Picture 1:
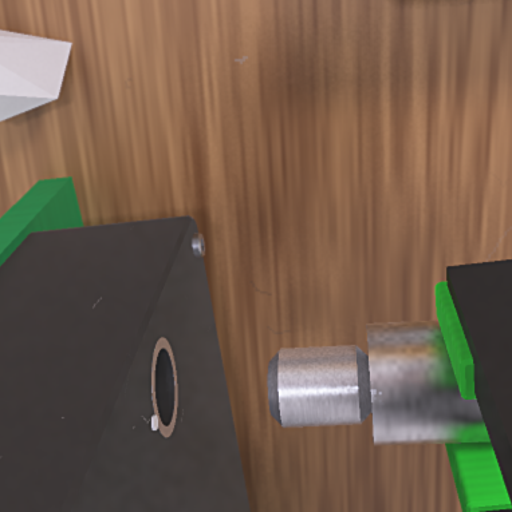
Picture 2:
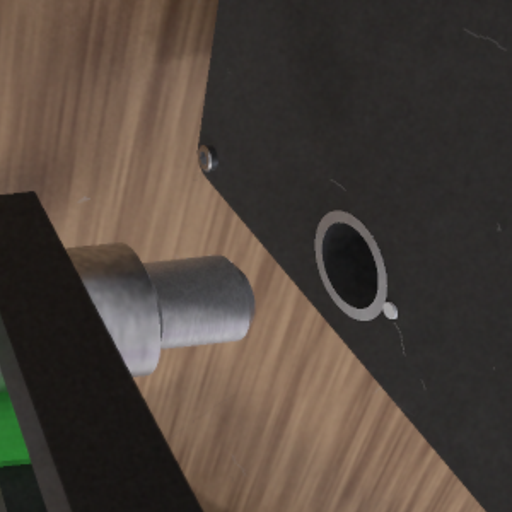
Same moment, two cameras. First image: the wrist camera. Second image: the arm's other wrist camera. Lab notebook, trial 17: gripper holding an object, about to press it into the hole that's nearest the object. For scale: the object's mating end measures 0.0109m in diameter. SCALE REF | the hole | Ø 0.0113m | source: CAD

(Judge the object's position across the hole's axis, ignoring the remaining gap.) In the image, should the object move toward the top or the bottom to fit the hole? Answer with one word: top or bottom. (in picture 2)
top
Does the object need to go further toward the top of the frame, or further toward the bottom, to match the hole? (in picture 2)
Further toward the top
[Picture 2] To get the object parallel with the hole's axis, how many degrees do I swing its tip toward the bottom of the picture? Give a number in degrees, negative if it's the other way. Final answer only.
-1
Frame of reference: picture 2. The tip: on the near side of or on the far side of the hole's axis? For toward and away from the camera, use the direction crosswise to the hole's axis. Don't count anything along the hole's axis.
near side
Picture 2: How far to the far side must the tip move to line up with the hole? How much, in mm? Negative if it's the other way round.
1.9
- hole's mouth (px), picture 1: (165, 386)
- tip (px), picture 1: (270, 388)
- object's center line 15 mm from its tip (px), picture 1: (377, 383)
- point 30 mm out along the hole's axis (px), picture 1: (369, 368)
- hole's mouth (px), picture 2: (349, 265)
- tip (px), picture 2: (238, 296)
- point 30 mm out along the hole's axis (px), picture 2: (120, 295)
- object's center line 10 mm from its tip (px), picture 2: (161, 304)
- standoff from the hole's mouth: 15.9 mm
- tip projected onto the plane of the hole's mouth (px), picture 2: (362, 279)
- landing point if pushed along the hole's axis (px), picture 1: (161, 397)
